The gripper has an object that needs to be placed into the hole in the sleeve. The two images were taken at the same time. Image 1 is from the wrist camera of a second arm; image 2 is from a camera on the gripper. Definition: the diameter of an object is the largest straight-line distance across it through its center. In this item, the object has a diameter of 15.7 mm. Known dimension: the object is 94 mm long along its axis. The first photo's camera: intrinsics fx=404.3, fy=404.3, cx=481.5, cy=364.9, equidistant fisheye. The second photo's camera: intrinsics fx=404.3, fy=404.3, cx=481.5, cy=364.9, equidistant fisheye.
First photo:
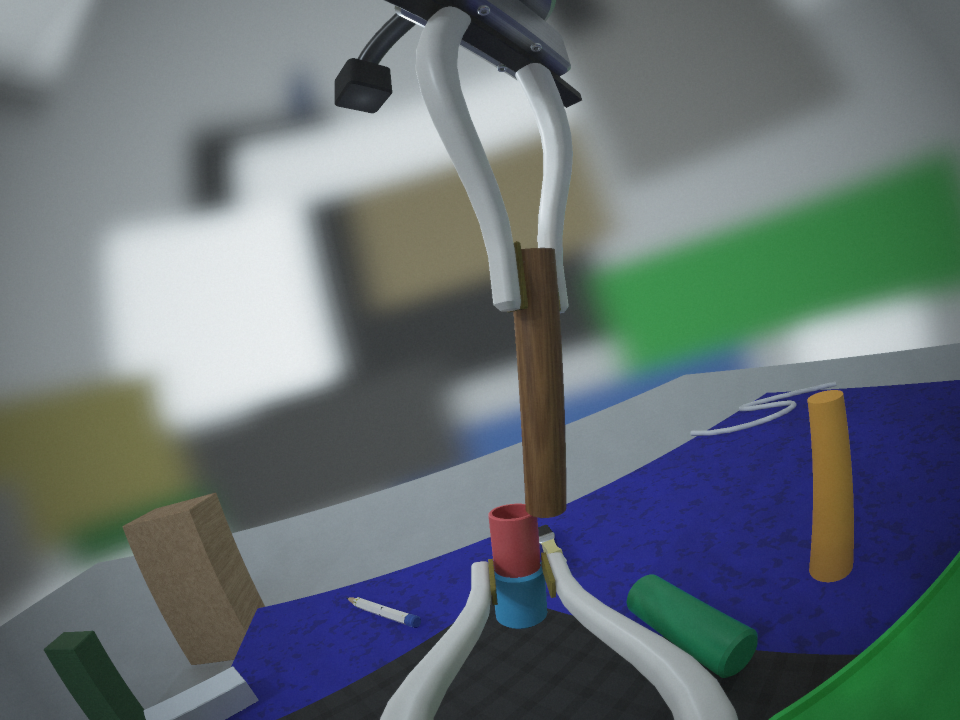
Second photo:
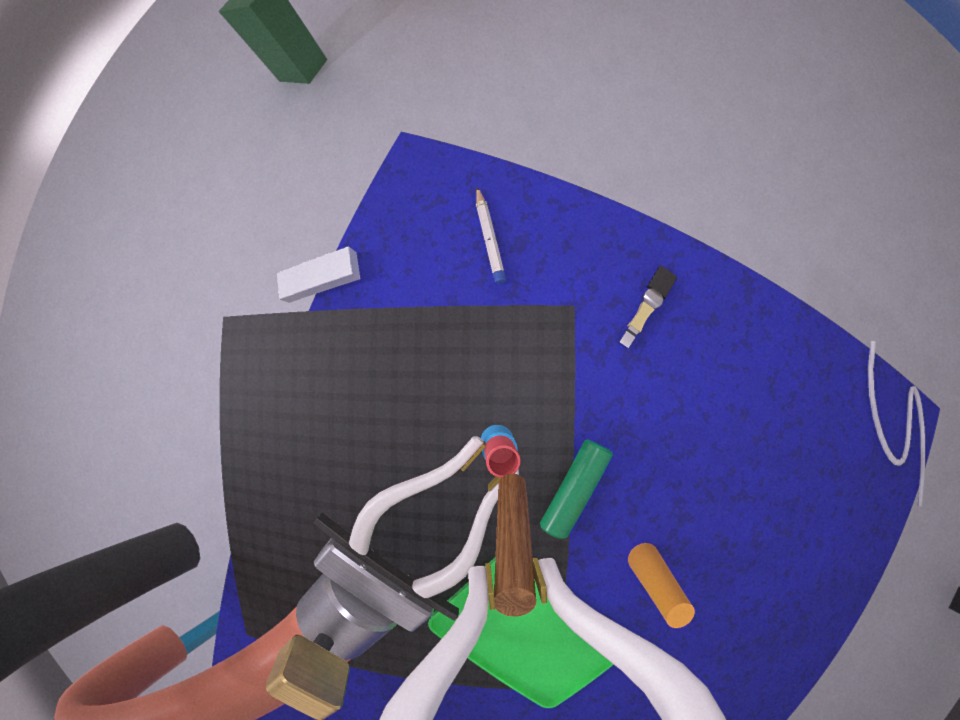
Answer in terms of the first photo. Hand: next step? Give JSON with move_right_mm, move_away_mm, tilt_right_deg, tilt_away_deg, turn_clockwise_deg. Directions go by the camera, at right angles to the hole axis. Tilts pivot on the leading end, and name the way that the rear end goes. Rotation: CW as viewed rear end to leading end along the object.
{"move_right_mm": -13.1, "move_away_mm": 6.0, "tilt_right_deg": -2, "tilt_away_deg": 9, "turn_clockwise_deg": 0}
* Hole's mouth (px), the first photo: (512, 511)
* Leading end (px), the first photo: (546, 507)
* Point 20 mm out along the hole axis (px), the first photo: (507, 463)
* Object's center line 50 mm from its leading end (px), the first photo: (540, 379)
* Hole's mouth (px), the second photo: (503, 462)
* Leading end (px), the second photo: (512, 485)
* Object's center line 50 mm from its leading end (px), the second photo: (513, 536)
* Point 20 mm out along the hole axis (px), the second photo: (506, 473)
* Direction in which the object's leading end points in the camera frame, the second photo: [0.05, -0.19, 0.98]
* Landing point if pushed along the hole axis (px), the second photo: (511, 484)
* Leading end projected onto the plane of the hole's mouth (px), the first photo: (546, 513)
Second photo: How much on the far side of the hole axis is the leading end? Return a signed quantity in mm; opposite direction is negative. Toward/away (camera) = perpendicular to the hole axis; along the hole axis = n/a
14.4
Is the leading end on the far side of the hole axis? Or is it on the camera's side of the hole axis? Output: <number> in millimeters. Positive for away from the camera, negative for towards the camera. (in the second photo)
14.4
